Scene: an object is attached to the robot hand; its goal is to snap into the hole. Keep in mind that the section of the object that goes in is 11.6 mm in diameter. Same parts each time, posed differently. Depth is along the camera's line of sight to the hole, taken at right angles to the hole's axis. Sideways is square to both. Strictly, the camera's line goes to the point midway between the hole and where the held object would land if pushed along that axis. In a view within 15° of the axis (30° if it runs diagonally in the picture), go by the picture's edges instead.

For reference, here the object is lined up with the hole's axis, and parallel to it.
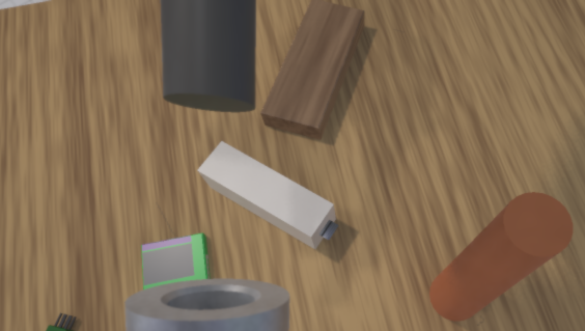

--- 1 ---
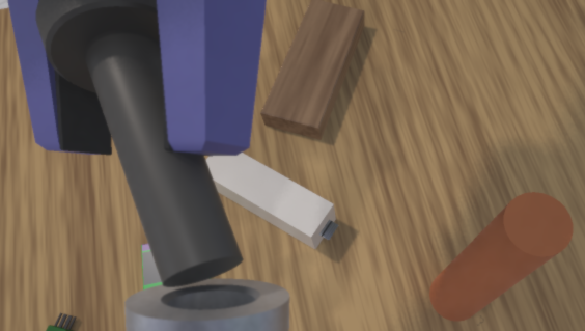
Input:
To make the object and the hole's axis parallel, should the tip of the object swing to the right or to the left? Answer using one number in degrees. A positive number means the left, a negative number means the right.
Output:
17

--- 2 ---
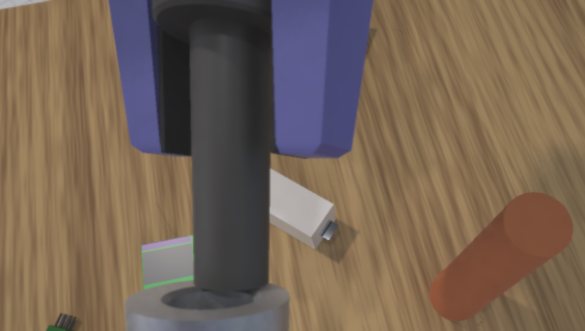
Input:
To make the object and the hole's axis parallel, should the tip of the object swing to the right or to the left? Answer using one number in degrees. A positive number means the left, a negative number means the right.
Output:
0

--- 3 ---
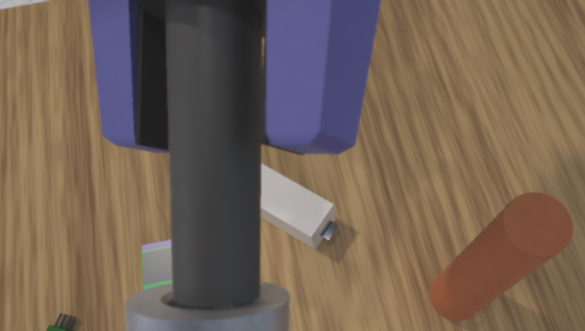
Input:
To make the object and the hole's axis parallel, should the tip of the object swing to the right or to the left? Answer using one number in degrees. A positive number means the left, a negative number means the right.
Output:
0

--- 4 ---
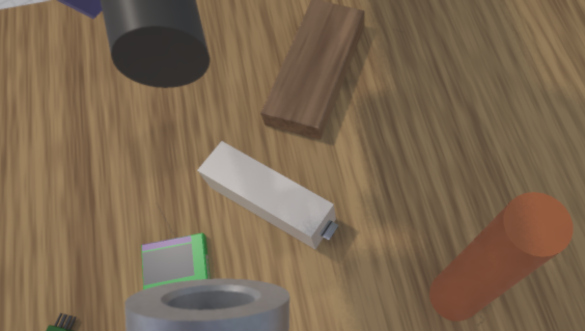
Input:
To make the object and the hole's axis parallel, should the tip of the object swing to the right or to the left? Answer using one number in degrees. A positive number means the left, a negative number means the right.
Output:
10

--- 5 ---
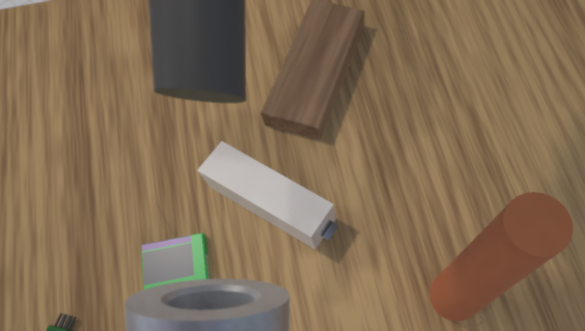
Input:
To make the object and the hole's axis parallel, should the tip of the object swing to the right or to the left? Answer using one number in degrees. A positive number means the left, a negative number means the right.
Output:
1

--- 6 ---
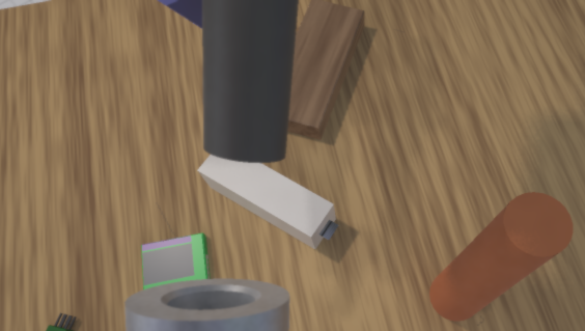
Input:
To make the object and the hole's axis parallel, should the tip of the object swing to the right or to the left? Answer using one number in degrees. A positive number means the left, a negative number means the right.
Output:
-1
